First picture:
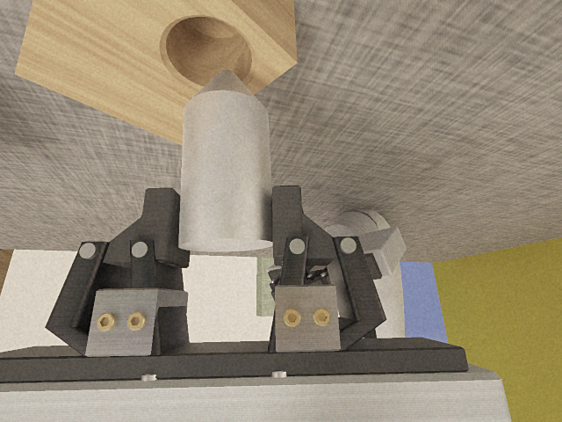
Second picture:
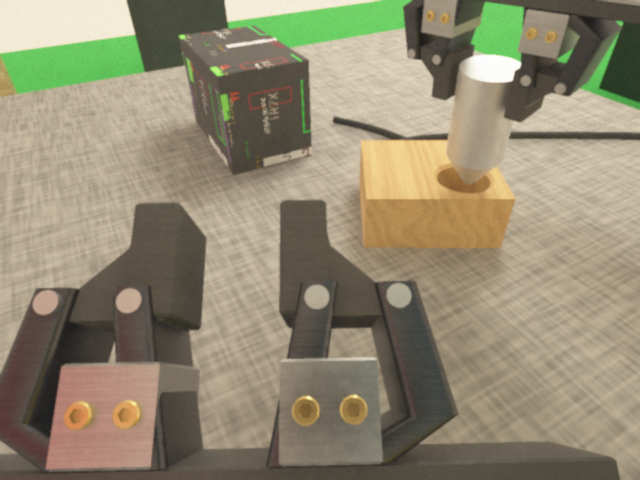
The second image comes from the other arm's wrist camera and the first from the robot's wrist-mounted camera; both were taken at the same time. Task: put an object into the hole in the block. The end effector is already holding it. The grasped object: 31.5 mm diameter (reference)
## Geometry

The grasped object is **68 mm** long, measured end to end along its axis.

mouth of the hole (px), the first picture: (210, 61)
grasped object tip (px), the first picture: (227, 75)
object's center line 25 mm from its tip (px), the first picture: (227, 132)
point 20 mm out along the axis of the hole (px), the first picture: (206, 103)
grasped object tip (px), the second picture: (468, 180)
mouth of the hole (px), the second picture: (464, 177)
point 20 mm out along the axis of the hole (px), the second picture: (470, 147)
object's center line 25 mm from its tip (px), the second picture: (476, 144)
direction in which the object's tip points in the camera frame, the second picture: [0.06, 0.72, 0.69]
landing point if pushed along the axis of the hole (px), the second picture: (468, 183)
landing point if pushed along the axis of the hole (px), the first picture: (227, 71)

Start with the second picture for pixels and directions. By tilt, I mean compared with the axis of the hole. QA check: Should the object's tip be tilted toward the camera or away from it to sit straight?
The tip should be tilted 5° toward the camera.

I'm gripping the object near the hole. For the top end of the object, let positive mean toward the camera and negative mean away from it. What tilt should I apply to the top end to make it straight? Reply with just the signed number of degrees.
-5

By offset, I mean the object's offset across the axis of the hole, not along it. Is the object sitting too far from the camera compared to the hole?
No

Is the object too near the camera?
Yes

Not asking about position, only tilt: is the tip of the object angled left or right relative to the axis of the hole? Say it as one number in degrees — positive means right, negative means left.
+1

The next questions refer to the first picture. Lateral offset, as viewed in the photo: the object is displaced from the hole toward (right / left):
Right

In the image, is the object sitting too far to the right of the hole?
Yes
